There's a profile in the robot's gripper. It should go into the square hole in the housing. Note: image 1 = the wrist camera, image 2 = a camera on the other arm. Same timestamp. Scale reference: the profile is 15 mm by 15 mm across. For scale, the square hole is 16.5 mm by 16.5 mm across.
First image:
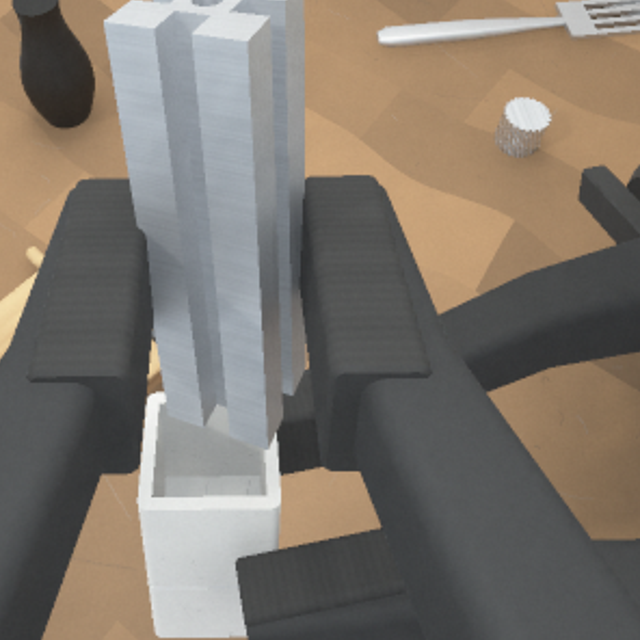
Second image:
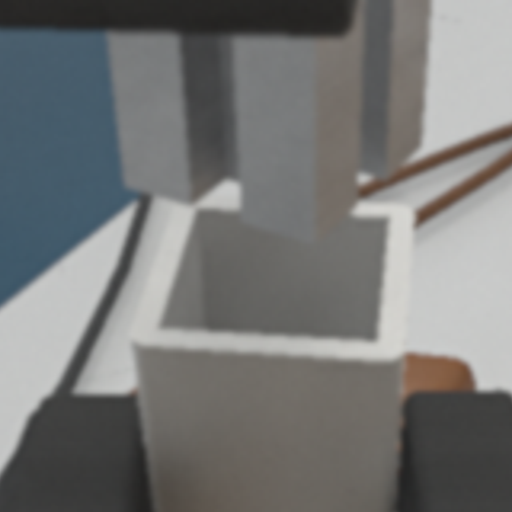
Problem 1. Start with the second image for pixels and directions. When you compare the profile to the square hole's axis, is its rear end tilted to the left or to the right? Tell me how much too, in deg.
0°
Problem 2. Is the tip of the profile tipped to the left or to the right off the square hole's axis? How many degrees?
0°
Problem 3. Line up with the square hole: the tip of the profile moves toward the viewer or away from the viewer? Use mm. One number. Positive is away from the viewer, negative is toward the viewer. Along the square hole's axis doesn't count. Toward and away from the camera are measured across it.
4
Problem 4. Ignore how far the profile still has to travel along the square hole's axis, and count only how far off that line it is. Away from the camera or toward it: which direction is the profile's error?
Toward the camera.
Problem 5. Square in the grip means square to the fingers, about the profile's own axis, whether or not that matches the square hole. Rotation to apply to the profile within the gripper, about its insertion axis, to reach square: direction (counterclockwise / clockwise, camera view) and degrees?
counterclockwise, 25°
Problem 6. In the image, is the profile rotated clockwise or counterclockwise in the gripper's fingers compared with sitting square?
clockwise
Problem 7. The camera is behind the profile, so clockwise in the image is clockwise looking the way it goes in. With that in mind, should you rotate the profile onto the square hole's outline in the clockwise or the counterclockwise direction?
Rotate it in the counterclockwise direction.
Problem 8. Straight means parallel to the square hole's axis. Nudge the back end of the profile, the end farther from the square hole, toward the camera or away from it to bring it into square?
Toward the camera
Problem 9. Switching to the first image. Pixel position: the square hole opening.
(210, 446)
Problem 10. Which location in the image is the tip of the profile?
(238, 390)
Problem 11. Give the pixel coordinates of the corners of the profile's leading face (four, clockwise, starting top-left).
(213, 339), (305, 367), (268, 450), (168, 415)
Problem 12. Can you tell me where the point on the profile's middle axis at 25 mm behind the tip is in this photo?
(228, 259)
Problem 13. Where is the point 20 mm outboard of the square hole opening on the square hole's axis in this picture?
(206, 356)
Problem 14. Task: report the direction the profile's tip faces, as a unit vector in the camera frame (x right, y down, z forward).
[0.06, 0.82, 0.57]
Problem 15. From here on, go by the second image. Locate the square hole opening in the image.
(280, 269)
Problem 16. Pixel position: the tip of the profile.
(276, 166)
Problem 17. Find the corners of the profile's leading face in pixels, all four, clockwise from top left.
(124, 186), (245, 102), (422, 147), (315, 245)
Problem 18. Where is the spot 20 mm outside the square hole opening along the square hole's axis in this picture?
(273, 30)
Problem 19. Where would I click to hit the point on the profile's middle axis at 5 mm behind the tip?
(275, 99)
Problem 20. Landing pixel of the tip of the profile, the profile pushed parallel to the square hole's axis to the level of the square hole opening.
(280, 304)
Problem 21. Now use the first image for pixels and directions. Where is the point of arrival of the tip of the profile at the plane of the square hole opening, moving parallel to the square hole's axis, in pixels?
(238, 443)
